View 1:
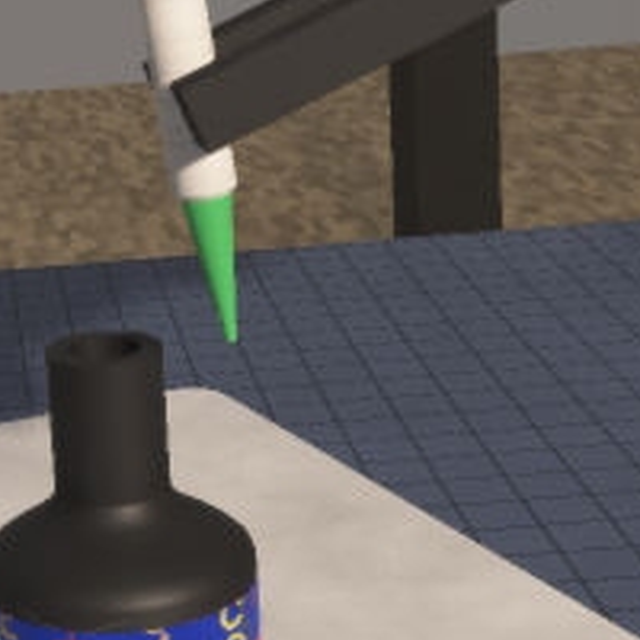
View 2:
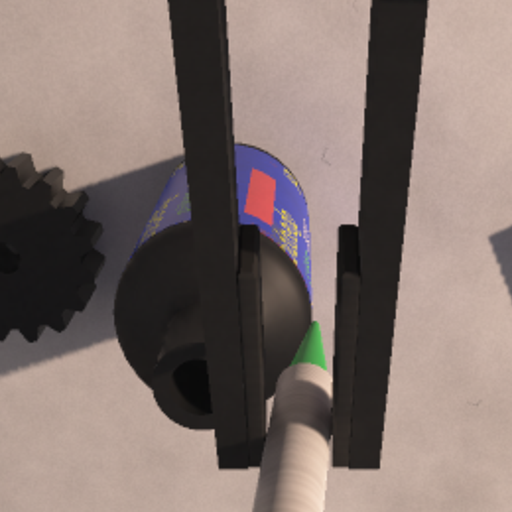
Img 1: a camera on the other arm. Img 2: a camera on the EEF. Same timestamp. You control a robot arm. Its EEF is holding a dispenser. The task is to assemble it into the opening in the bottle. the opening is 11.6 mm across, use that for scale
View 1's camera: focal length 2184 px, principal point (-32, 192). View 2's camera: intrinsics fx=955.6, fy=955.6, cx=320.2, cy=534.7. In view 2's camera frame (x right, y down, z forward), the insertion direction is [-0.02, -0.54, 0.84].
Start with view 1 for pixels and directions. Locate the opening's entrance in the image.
(103, 347)
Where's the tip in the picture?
(231, 340)
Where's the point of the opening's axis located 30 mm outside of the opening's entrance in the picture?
(91, 159)
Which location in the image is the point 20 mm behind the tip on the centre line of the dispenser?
(207, 207)
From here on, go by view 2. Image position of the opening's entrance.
(199, 387)
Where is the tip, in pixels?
(315, 324)
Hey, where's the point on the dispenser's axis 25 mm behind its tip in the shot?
(304, 396)
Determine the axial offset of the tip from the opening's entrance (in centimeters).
0.58 cm
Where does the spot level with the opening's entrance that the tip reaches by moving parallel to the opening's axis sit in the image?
(314, 313)
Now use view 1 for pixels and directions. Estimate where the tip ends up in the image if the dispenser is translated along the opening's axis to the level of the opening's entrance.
(233, 378)
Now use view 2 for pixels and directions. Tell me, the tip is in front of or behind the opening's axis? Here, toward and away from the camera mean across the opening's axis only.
In front
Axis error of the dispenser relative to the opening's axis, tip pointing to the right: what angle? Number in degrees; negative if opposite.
4
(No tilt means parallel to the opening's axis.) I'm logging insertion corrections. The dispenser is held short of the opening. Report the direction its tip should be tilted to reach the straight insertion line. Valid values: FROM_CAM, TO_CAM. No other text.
FROM_CAM
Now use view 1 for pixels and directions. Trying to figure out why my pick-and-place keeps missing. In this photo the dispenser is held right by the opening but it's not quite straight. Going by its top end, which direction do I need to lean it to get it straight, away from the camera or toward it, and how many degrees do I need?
Toward the camera, 3°
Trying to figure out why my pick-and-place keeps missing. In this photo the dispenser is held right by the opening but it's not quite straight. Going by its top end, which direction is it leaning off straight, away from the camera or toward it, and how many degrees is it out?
Away from the camera, 3°
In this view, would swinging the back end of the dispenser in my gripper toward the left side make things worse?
Yes
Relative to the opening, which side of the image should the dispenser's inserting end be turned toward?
Left
